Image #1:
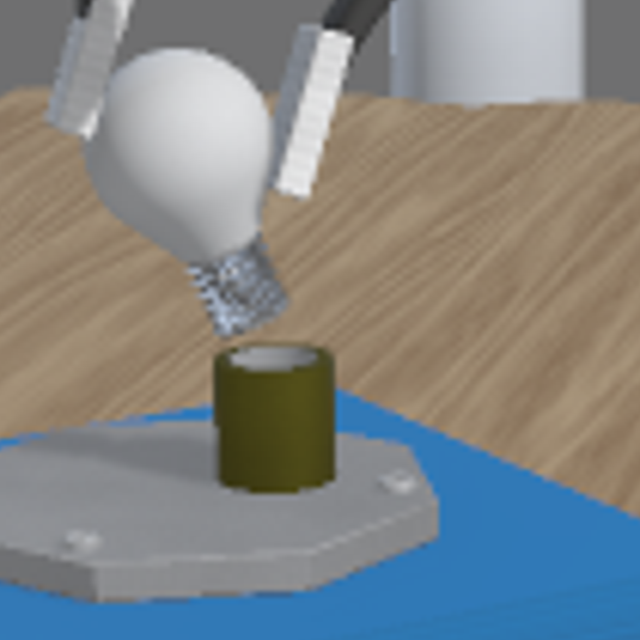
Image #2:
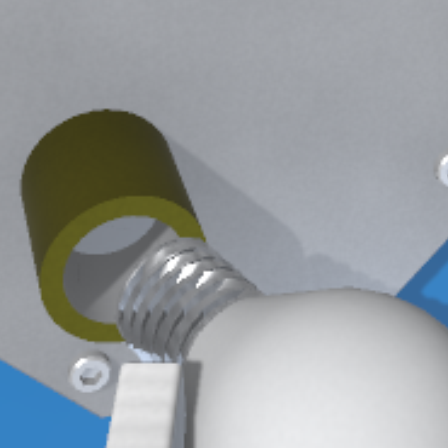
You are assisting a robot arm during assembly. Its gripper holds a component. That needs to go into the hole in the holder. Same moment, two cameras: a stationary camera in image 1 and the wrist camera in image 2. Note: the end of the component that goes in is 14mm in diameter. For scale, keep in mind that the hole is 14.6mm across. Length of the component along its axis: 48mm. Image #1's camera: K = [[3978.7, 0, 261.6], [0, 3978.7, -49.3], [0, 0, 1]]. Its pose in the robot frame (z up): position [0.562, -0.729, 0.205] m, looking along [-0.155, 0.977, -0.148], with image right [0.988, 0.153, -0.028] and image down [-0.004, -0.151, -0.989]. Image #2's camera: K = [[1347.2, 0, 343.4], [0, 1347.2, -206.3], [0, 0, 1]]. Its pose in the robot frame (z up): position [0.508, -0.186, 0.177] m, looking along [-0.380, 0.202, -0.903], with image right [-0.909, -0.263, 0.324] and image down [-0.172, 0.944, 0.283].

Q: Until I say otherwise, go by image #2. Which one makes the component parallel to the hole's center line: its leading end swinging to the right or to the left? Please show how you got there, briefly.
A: Leading end at (165, 290)
20 mm back along its center line: (269, 388)
If it were straight, that would be at (205, 412)
The difference has a component of 69.5 px to the right
At about 10.03 px/mm, that's 69.5 / 10.03 = 6.9 mm
Its rear end leans asin(6.9 / 20) = 20° that way, so its leading end points to the left
Answer: right
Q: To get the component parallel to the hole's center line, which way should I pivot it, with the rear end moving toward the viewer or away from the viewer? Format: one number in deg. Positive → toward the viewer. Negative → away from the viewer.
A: 5
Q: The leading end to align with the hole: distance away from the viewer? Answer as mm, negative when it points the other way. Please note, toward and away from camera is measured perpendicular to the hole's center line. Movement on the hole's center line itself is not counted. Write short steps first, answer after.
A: Image #2: leading end at (165, 290), hole at (125, 270)
Image #1: leading end at (253, 319), hole at (273, 357)
Let g be the gap along the axis, d the offset away from image #2's camera, and s the offset to the right in image #2
s ≈ 3.6 mm
In image #2 it looks 3.7 mm out along the axis: 0.6 g + 0.8 d - 0.01 s = 3.7
In image #1 it looks 6.4 mm out along the axis: 0.97 g + 0.23 d - 0.08 s = 6.4
Solving: g = 7.0 mm, d = -0.6 mm
Answer: 0.6
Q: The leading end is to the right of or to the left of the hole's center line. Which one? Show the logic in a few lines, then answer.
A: Leading end at (165, 290), hole at (125, 270)
Gap along the axis ≈ 7.0 mm
Pushed straight in, it lands at (152, 254)
Its miss has a component of 31.1 px to the right
Scale that way ≈ 8.69 px/mm
Offset = 31.1 / 8.69 = 3.6 mm
Answer: right
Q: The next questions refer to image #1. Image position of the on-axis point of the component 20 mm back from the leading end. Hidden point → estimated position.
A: (206, 210)
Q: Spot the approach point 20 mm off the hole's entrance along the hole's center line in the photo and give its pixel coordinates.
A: (269, 239)
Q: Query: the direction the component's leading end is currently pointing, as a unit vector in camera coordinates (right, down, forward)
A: [0.38, 0.91, 0.17]
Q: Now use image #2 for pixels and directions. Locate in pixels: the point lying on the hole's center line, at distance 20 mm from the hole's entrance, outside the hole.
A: (159, 384)
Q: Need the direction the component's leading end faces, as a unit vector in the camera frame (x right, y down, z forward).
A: [-0.64, -0.24, 0.73]
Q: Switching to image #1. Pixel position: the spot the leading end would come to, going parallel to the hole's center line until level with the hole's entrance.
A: (254, 361)
